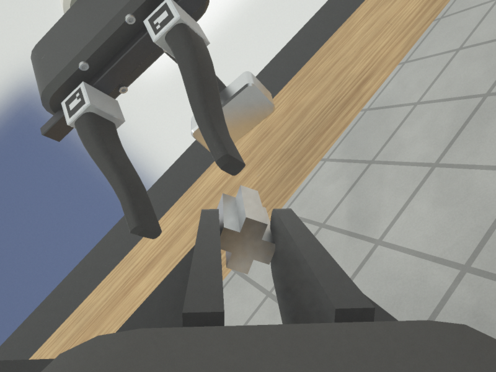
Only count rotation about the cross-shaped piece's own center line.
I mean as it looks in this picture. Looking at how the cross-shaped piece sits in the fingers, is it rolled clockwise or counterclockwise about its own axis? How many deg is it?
Clockwise, 20°
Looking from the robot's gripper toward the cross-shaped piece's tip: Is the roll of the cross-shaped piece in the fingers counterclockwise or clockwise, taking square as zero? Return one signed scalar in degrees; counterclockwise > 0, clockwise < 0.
-20
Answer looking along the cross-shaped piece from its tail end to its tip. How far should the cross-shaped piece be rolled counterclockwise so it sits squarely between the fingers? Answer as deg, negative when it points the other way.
20
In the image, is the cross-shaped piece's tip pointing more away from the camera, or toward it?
Away
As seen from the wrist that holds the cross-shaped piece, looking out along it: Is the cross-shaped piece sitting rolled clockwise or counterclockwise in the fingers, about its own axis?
Clockwise
